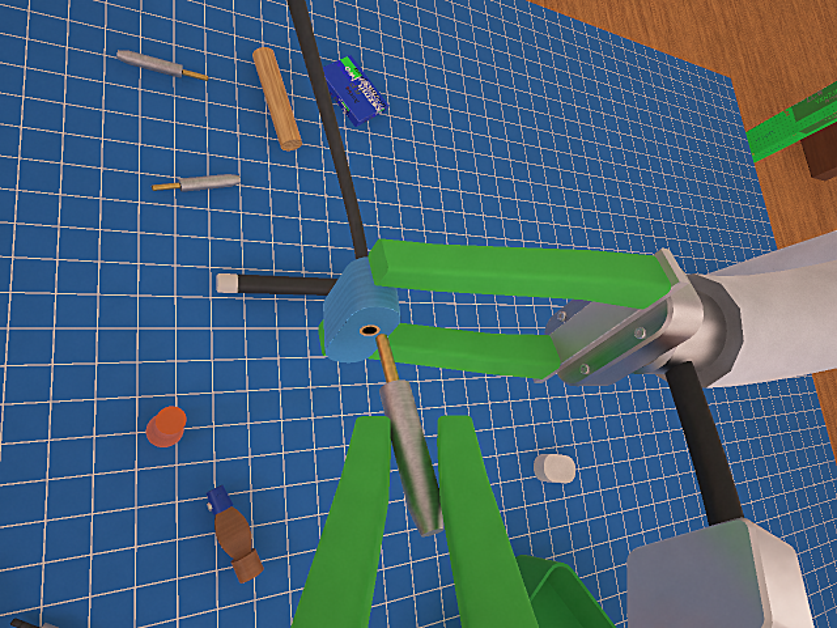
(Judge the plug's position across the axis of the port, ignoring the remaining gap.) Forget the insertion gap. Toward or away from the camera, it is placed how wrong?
Too much toward the camera
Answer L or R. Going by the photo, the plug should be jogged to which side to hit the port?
L
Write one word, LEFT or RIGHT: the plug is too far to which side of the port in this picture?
RIGHT
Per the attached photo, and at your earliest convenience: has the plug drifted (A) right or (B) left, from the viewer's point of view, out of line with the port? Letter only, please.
A
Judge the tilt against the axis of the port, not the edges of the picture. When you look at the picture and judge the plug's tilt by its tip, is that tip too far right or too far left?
The tip is too far left.
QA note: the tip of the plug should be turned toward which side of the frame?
Right
